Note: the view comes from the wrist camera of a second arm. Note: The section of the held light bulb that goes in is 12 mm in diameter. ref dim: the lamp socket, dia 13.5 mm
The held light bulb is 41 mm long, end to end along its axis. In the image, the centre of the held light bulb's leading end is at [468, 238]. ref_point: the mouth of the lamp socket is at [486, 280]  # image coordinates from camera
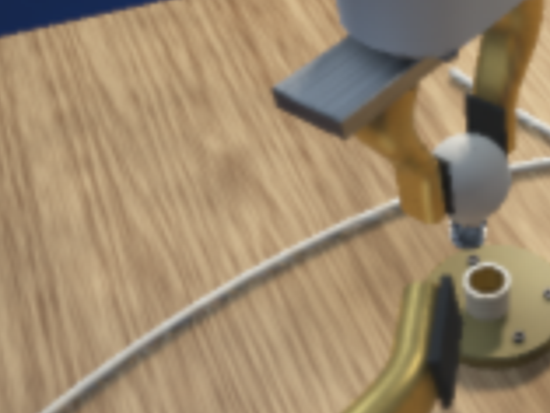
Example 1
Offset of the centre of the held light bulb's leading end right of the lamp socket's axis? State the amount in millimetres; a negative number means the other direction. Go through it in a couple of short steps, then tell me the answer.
Lower end at [468, 238], lamp socket at [486, 280]
Gap along the axis ≈ 18.4 mm
Pushed straight in, it lands at [470, 274]
Its miss has a component of 15.7 px left
Scale that way ≈ 2.82 px/mm
Offset = 15.7 / 2.82 = 5.6 mm
Final answer: -5.6
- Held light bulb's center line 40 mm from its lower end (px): [469, 146]
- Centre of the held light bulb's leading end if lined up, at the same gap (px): [485, 244]
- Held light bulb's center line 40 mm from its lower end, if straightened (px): [462, 145]
